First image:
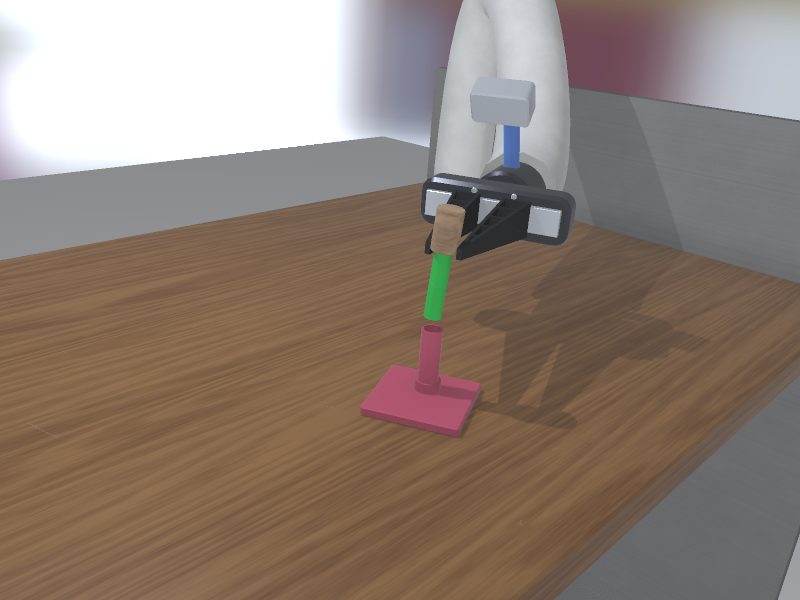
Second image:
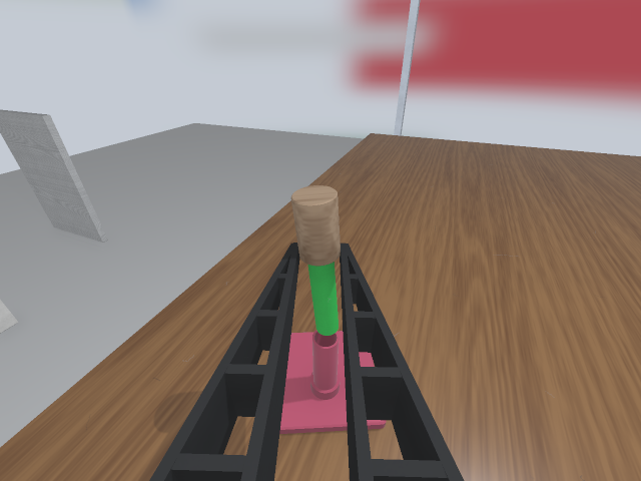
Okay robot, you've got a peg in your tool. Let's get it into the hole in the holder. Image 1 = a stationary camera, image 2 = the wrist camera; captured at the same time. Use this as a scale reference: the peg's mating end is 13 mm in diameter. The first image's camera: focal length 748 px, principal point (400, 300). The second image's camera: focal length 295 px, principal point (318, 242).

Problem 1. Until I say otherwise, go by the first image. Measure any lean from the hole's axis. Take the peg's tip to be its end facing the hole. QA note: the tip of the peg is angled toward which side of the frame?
Left

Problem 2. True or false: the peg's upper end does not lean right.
false

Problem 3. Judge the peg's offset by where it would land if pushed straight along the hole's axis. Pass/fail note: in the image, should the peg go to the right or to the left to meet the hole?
To the right
